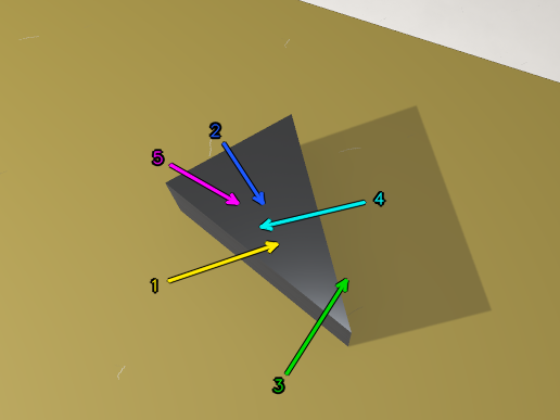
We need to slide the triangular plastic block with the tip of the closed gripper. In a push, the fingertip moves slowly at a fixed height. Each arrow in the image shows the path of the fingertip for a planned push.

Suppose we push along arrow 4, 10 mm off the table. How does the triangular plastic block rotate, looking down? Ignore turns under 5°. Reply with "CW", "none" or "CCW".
none
